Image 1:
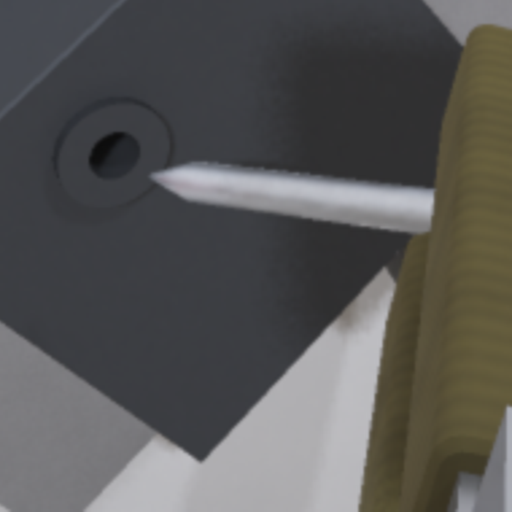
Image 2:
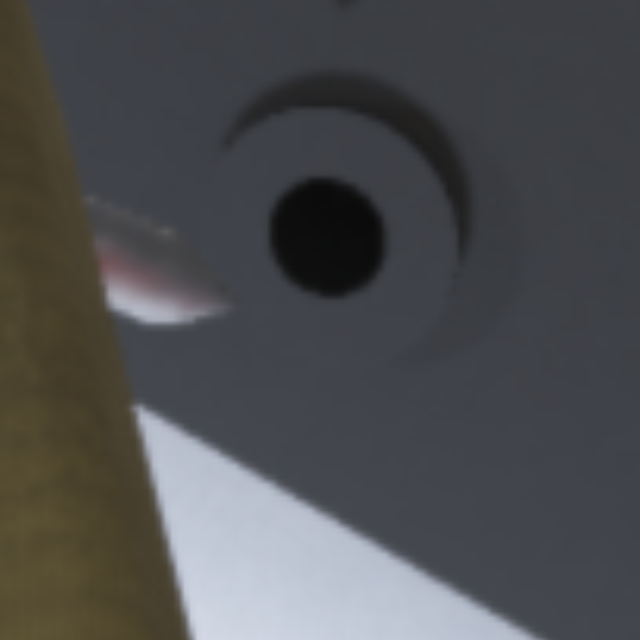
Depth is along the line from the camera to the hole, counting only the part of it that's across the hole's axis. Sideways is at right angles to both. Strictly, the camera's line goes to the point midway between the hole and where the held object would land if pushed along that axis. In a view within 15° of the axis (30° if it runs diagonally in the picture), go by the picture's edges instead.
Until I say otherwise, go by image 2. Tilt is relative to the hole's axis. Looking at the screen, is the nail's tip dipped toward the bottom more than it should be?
Yes
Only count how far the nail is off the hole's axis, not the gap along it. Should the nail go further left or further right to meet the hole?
right
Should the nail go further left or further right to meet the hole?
right
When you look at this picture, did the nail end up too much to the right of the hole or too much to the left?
left
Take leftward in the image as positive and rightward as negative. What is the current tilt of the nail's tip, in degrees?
-22°
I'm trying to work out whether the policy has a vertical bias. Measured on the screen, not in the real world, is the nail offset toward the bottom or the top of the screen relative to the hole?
Bottom
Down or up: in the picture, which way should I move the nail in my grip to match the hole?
up
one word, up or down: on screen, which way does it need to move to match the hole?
up
